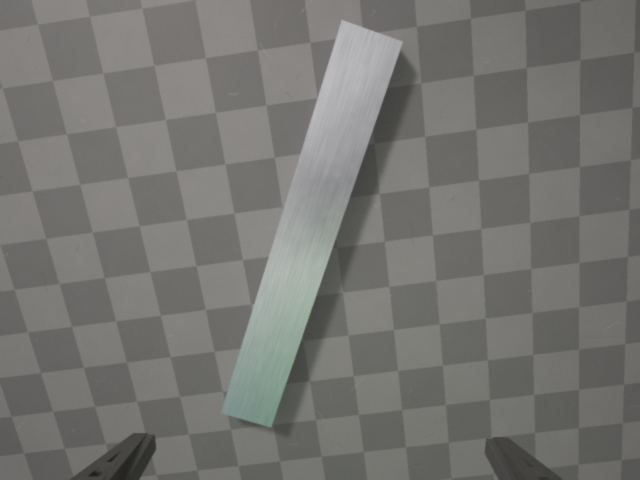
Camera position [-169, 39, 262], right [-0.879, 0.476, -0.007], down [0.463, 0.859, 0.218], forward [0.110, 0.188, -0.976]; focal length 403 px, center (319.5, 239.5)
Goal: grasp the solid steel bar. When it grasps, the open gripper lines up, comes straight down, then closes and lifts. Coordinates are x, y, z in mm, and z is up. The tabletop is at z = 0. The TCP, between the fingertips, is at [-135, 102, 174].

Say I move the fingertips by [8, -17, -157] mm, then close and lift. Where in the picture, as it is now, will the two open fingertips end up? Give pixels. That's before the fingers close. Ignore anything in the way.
[231, 248] and [362, 250]

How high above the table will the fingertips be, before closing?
18 mm

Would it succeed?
No
